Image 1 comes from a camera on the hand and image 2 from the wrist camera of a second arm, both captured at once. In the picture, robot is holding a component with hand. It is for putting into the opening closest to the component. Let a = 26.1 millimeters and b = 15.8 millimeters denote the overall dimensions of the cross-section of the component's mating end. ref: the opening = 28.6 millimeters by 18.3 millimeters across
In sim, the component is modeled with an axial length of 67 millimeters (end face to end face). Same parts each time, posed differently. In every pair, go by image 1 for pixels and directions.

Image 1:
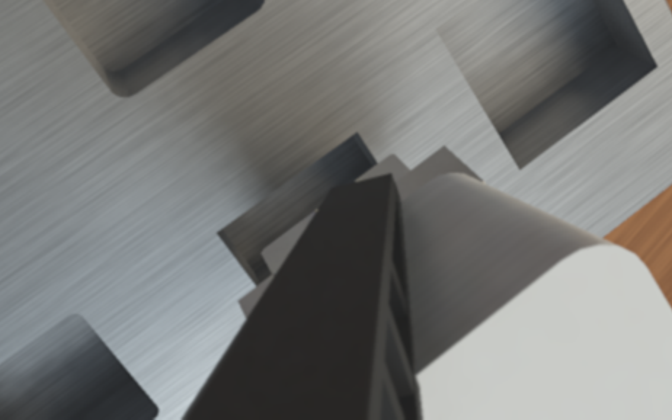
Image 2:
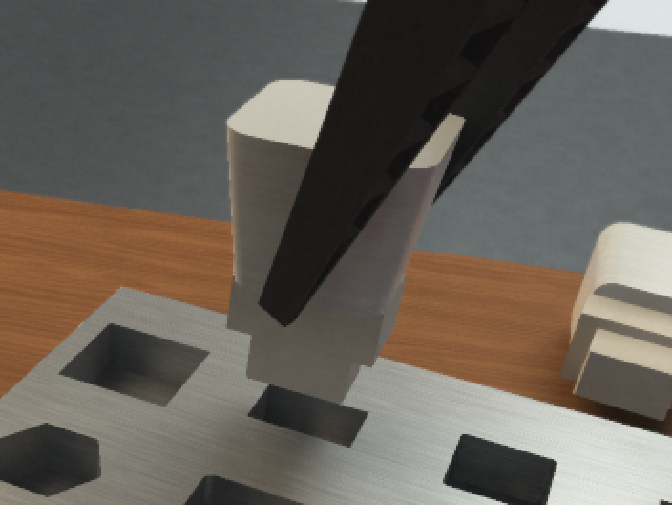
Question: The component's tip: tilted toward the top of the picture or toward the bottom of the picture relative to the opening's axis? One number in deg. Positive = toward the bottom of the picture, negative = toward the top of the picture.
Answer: 0
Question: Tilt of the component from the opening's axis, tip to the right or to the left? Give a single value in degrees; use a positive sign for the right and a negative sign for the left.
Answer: 0
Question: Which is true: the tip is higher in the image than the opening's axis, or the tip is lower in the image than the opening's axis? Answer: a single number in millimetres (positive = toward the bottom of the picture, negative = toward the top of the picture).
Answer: -1.6
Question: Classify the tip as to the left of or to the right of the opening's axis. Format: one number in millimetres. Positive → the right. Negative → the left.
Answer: +3.1
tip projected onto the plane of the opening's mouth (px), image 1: (332, 209)
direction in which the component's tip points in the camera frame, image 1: [-0.35, -0.21, 0.91]

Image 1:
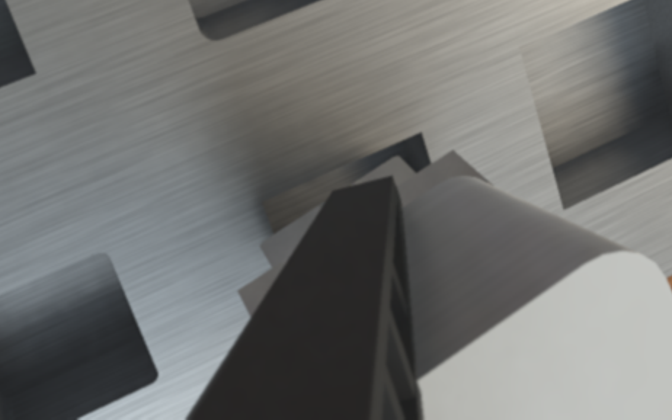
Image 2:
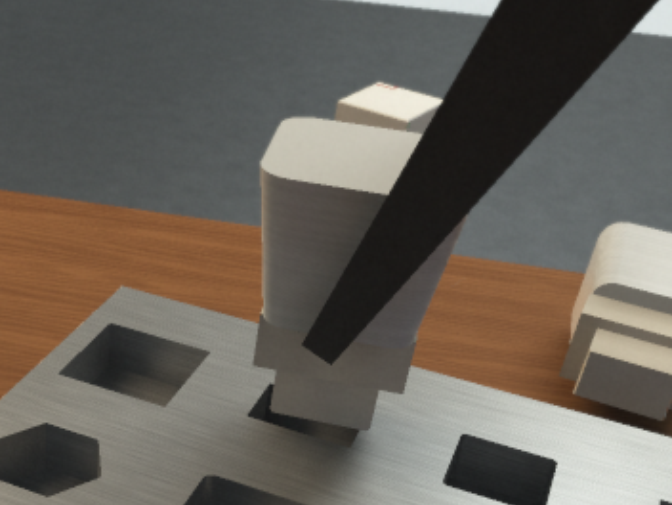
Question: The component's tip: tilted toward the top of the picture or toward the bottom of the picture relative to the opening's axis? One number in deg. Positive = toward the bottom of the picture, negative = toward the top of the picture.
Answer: -1
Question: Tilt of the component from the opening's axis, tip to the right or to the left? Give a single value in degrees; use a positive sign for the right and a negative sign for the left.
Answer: 0
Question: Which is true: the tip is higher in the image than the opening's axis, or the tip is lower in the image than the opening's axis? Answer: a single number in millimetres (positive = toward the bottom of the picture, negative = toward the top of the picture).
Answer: +1.9
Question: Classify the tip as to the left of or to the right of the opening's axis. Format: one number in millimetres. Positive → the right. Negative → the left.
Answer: -2.8
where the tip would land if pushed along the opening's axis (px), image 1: (343, 226)
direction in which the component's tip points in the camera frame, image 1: [-0.36, -0.22, 0.90]
